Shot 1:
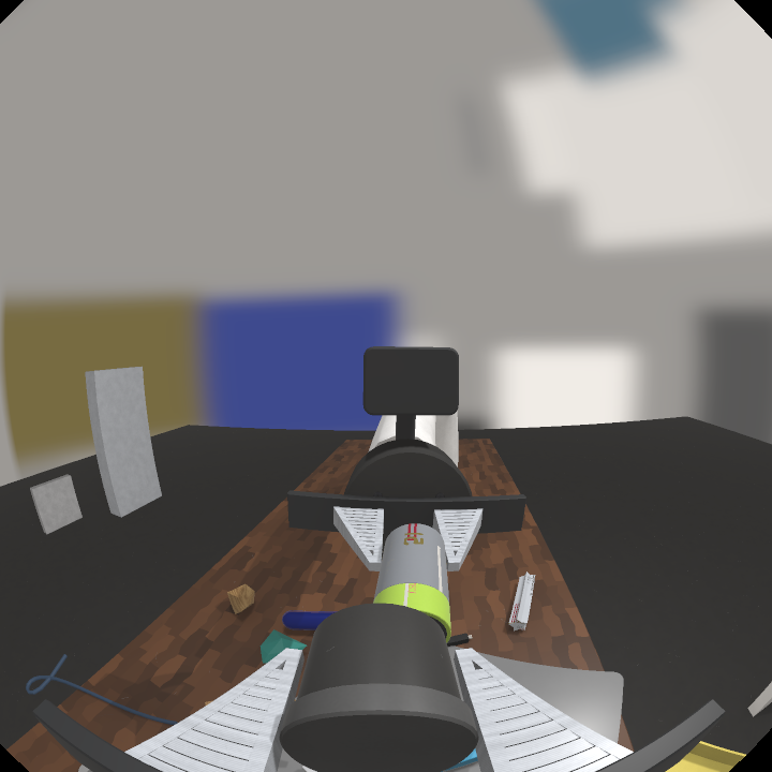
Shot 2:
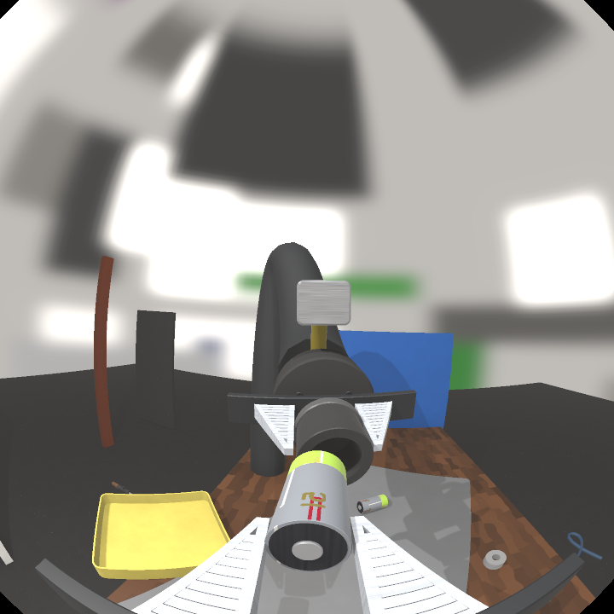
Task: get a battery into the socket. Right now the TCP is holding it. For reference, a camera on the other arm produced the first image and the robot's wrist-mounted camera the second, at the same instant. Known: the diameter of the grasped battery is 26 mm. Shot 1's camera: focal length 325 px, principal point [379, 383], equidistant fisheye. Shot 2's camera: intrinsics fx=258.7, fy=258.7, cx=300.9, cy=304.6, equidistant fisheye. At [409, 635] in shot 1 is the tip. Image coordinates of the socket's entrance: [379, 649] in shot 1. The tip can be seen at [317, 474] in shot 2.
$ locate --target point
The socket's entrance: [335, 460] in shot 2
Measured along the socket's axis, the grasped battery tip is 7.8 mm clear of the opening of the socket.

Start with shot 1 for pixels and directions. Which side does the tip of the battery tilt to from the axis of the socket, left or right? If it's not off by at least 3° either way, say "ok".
Left
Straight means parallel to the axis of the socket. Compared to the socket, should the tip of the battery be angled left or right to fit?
Right.
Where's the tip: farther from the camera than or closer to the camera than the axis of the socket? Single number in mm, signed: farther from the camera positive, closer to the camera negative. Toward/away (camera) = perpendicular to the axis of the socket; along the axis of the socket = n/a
+2.6
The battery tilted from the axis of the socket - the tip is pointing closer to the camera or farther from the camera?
Farther
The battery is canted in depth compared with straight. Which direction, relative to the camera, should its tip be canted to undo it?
Toward the camera
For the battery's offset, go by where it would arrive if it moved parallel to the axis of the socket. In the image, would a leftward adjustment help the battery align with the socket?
Yes
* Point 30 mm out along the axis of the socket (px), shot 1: [379, 592]
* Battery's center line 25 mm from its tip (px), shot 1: [412, 585]
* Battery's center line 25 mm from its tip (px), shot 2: [313, 504]
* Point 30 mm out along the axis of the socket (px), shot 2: [345, 501]
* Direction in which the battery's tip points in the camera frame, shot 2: [0.11, 0.12, 0.99]
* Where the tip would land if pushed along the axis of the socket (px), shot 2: [316, 464]
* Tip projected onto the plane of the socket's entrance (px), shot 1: [411, 652]
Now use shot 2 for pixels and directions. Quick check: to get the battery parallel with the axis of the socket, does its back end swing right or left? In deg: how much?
5.7° right
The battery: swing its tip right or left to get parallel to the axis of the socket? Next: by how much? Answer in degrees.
5.7° left
